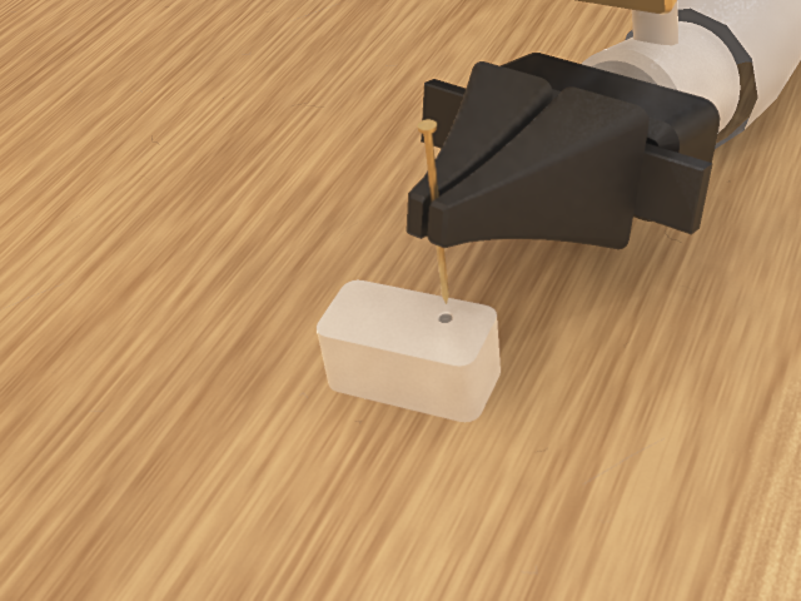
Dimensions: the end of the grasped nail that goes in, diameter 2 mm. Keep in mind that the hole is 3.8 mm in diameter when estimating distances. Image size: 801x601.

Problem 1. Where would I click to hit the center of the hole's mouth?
(445, 317)
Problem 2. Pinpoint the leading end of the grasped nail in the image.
(446, 303)
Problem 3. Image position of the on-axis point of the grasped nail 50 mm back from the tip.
(429, 147)
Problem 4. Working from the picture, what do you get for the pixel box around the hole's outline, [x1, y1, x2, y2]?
[438, 312, 452, 322]
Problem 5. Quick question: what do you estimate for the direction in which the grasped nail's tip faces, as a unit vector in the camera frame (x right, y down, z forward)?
[0.11, 0.74, 0.66]
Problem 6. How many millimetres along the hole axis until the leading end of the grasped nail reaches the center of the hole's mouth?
5 mm
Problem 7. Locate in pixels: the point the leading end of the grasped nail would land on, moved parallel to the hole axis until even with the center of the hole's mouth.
(447, 316)
